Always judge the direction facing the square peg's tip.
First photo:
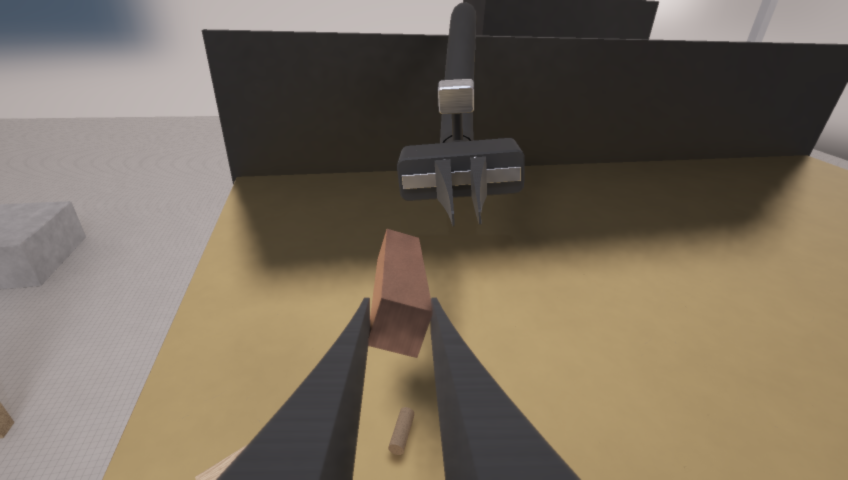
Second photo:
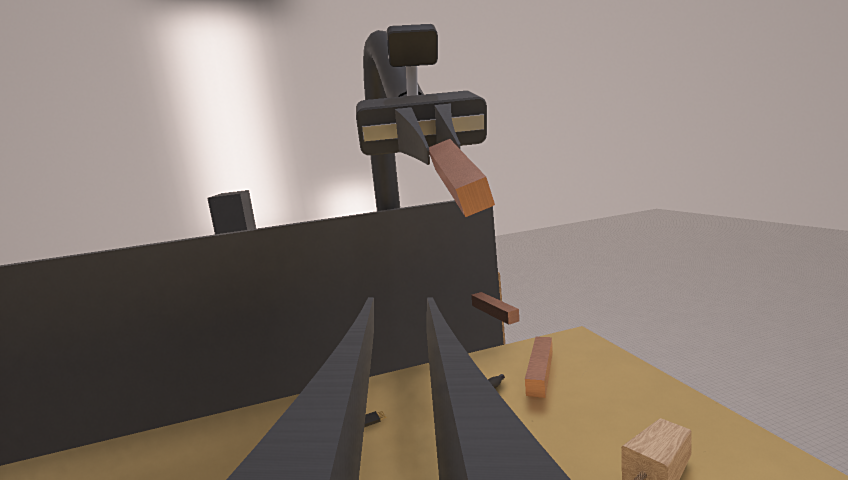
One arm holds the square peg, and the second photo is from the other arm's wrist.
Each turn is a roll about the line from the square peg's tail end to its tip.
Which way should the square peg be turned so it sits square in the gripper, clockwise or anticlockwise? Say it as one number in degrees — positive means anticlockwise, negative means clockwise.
-16.3
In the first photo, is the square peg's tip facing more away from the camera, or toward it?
Away
